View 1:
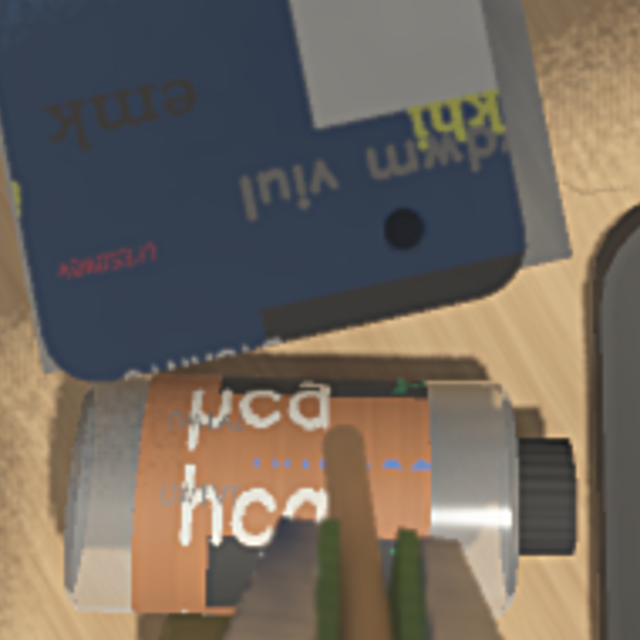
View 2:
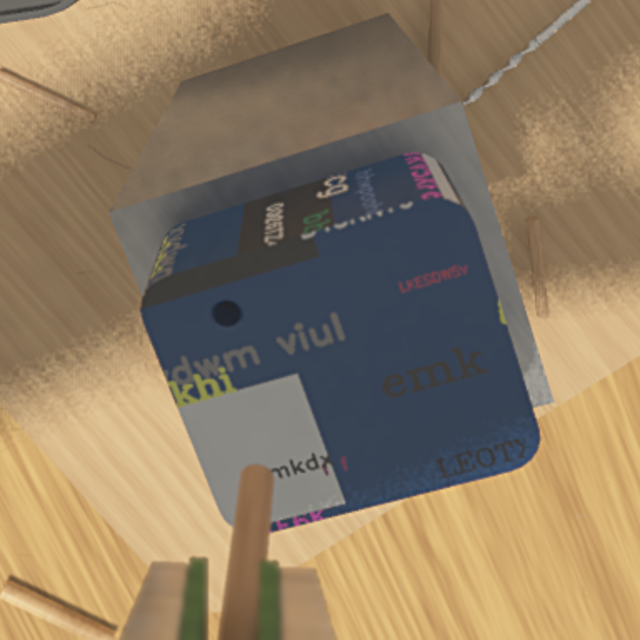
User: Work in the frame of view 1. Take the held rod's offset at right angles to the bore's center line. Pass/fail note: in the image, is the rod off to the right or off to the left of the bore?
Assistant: Off to the left

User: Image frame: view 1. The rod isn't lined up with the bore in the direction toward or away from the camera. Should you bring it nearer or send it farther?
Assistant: Nearer

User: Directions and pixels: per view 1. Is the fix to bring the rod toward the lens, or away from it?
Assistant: Toward the lens, 3 mm.

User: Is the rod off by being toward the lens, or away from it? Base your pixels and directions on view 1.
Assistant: Away from the lens, 3 mm.

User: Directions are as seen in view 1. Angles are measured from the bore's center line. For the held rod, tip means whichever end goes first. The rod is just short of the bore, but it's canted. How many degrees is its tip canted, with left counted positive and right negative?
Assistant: +3°

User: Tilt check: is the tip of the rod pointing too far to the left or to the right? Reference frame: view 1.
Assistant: left

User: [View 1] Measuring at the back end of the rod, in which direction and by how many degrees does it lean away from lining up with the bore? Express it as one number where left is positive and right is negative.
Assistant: -3°
